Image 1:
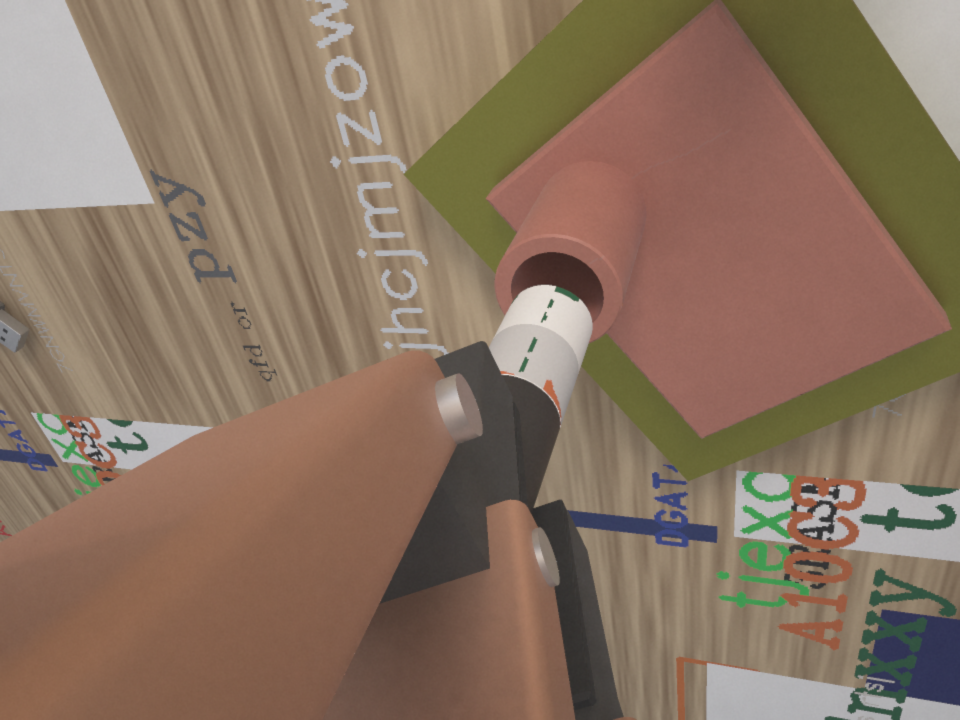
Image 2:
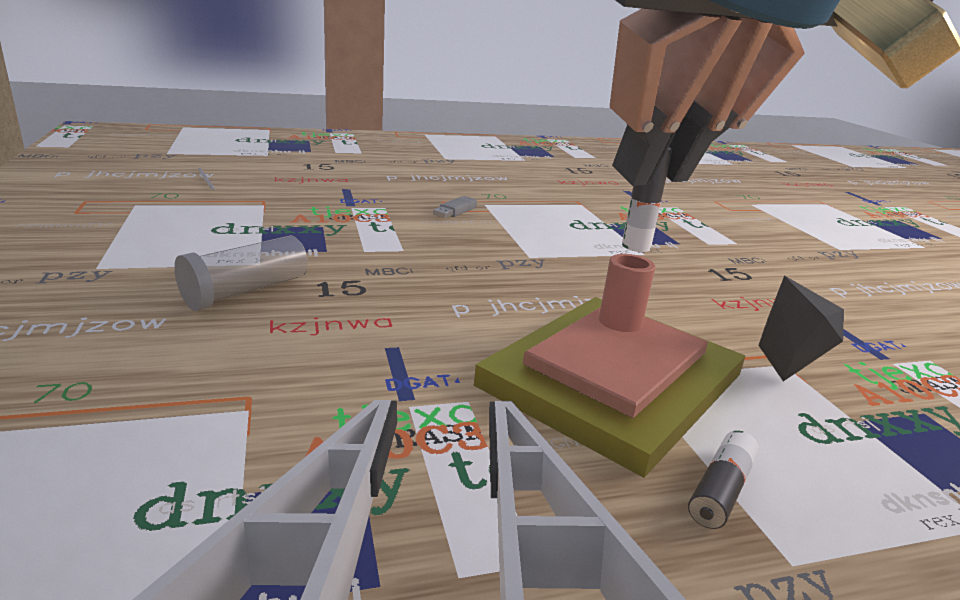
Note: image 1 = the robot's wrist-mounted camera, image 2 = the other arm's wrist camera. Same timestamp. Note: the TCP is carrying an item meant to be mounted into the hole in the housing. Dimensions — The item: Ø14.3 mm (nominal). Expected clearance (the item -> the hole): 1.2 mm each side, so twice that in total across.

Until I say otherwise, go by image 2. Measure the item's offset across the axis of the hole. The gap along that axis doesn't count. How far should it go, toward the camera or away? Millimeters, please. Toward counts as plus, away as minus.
-1 mm
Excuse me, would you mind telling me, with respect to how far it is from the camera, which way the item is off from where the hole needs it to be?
Too near the camera
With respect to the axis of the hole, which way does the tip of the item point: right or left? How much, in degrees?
0 deg
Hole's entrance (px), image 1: x=556, y=294
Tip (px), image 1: x=550, y=321
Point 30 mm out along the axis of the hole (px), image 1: x=511, y=399
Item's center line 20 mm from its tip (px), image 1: x=519, y=394
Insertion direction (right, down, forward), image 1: [0.30, -0.57, 0.76]
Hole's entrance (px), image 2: x=632, y=262
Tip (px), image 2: x=635, y=247
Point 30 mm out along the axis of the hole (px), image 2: x=644, y=204
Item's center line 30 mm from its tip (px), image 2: x=648, y=188
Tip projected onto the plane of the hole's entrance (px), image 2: x=632, y=262
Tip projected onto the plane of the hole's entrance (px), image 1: x=560, y=296
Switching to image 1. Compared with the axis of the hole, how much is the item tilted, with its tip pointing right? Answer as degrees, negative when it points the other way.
0
